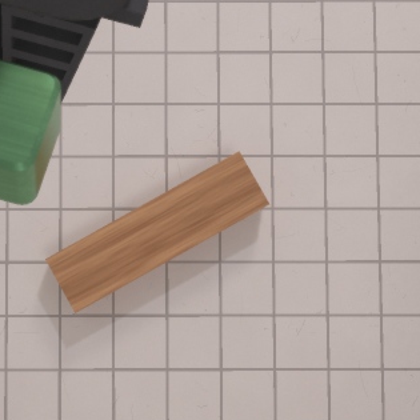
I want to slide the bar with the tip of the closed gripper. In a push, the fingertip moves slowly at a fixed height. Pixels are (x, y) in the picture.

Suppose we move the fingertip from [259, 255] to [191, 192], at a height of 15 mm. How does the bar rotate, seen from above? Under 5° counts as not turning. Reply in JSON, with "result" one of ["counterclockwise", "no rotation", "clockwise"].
{"result": "counterclockwise"}
